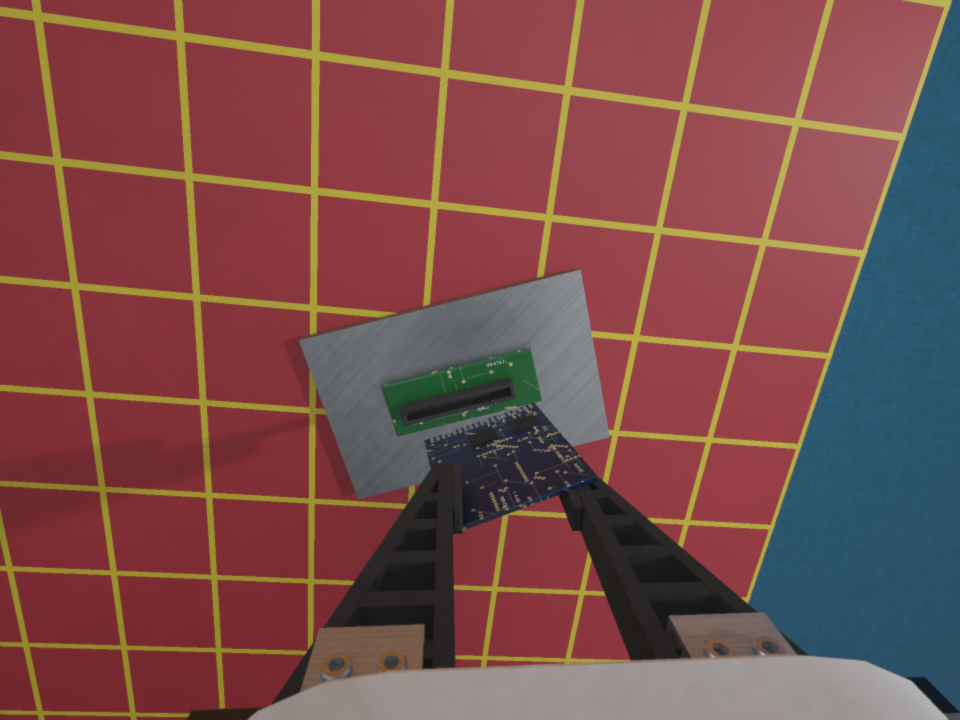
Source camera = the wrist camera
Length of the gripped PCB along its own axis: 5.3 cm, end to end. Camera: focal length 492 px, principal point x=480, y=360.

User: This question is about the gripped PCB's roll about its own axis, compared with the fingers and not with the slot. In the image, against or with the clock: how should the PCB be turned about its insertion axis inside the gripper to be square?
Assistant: with the clock
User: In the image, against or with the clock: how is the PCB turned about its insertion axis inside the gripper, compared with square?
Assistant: against the clock
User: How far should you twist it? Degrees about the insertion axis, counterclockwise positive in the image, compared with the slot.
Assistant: -1.9
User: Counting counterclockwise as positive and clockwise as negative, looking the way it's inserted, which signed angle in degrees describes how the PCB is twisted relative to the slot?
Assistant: 1.9°
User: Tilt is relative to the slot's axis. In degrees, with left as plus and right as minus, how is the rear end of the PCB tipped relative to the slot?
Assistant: -8.1°
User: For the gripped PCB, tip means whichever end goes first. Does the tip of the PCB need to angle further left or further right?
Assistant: Further right
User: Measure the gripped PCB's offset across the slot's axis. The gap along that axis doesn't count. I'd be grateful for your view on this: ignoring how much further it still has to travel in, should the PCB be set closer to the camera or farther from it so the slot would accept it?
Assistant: farther
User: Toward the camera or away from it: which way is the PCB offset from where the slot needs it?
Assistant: Toward
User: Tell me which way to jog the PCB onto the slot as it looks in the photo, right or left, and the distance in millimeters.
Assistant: Left, 7.5 millimeters
